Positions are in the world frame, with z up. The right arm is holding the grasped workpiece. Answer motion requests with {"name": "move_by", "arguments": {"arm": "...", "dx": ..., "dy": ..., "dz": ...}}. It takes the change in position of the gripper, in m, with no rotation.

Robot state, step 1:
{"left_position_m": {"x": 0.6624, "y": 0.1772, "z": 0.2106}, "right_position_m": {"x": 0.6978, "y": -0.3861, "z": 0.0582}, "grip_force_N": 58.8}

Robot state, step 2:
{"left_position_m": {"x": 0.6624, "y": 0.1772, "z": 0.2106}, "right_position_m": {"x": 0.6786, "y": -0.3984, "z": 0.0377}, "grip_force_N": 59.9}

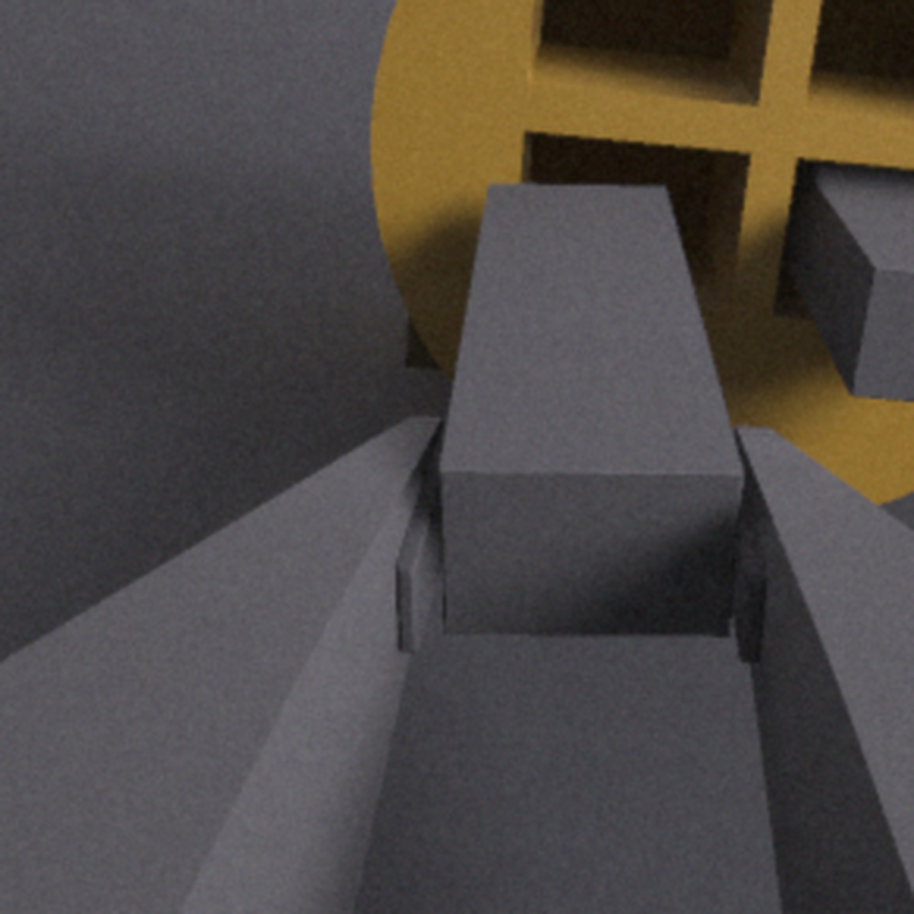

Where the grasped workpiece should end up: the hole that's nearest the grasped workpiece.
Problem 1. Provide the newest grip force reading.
59.9 N
